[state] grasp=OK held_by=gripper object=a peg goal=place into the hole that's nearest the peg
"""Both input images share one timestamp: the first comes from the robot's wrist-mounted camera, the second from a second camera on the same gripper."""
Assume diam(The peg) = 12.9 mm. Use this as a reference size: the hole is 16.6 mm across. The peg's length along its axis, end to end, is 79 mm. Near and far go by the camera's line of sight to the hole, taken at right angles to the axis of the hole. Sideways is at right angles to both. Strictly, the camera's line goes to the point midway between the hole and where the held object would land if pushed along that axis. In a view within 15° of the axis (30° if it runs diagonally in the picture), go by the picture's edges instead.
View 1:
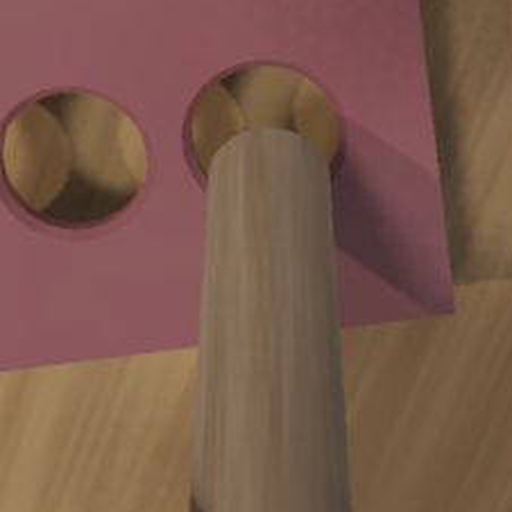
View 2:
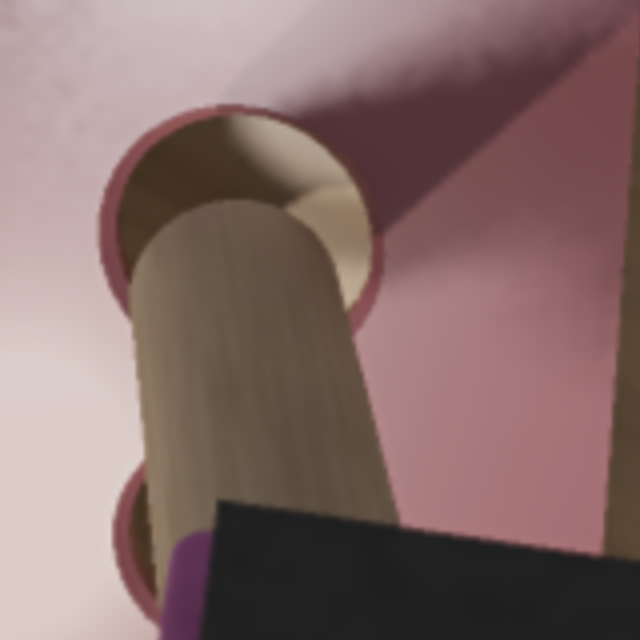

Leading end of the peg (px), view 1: (268,179)
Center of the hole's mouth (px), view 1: (264,139)
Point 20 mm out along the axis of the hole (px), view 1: (263,208)
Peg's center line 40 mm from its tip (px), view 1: (270,457)
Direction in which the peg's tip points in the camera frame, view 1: [0.00, -0.50, 0.87]
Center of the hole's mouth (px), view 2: (240,247)
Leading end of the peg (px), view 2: (235,300)
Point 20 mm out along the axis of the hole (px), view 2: (186,378)
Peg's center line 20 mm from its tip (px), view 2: (262,455)
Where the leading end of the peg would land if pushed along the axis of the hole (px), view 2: (258,243)
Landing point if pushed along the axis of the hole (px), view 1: (269,148)
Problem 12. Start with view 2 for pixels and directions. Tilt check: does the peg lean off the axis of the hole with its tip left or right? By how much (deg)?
Left, 13°
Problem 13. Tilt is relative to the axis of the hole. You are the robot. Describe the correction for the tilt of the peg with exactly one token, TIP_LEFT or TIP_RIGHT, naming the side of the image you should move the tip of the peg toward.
TIP_RIGHT
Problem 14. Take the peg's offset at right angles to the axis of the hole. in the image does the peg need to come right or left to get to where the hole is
left
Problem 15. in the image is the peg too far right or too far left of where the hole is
too far right
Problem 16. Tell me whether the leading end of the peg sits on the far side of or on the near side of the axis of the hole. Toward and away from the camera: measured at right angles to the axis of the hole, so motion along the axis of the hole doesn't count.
Near side
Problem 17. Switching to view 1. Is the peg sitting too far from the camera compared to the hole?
Yes
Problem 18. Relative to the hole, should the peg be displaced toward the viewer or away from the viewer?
Toward the viewer
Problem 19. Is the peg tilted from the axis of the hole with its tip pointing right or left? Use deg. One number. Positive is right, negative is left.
0
